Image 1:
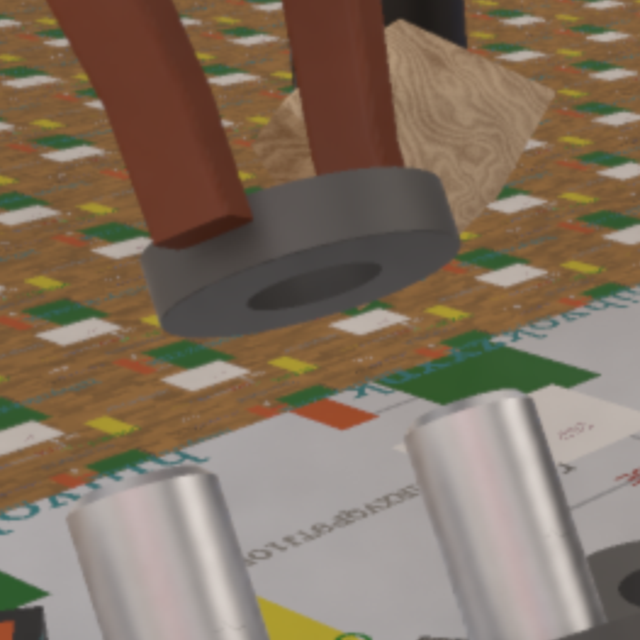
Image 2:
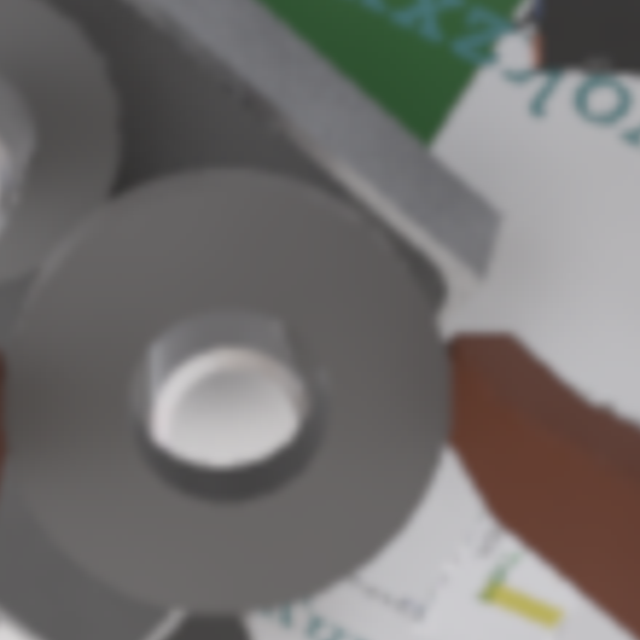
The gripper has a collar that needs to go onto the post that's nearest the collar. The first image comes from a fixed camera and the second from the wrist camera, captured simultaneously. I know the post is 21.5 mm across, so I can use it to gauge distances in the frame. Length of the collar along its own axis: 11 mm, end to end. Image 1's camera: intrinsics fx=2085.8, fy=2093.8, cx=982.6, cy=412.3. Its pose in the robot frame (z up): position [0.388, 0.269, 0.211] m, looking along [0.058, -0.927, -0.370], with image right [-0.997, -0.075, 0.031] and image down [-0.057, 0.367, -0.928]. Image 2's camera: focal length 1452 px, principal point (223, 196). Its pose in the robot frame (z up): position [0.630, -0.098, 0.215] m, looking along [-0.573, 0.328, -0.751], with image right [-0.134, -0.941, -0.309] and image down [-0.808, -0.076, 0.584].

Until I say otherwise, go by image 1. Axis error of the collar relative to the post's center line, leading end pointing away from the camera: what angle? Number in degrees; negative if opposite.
0.0
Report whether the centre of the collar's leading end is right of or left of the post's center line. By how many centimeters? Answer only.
left, 1.64 cm
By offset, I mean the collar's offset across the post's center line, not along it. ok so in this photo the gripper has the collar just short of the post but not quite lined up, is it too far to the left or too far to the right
too far to the left
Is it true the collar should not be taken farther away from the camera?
Yes
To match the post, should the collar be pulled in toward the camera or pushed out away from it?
Pulled in
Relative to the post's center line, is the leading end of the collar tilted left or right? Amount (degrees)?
0.0°
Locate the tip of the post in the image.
(464, 407)
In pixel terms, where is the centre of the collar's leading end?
(315, 286)
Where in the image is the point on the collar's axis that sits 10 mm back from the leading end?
(296, 229)
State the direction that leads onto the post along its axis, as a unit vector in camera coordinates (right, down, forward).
[0.33, 0.94, -0.08]
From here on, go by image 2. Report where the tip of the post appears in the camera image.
(232, 429)
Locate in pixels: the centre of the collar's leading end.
(223, 375)
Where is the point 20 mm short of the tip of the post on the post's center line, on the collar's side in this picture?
(243, 488)
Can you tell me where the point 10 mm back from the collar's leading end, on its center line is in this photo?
(229, 405)
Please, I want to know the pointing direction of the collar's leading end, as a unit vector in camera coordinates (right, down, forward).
[-0.06, -0.20, 0.98]
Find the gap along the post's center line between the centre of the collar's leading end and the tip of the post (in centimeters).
2.69 cm
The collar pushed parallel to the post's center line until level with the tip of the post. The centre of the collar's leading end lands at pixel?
(211, 309)
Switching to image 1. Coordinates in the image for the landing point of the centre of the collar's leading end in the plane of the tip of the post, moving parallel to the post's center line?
(365, 443)
